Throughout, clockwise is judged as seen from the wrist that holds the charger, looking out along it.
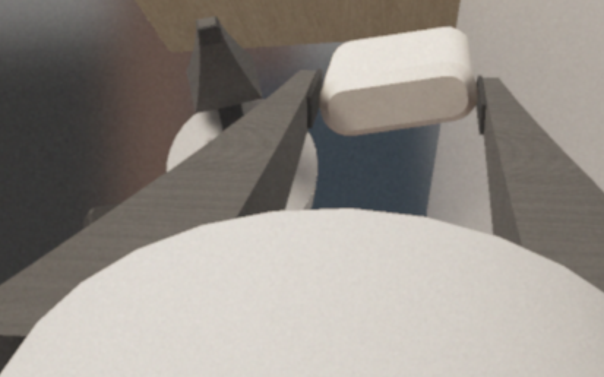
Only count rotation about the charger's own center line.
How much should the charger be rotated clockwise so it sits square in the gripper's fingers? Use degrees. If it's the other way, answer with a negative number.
11

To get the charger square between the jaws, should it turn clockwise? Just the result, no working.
yes
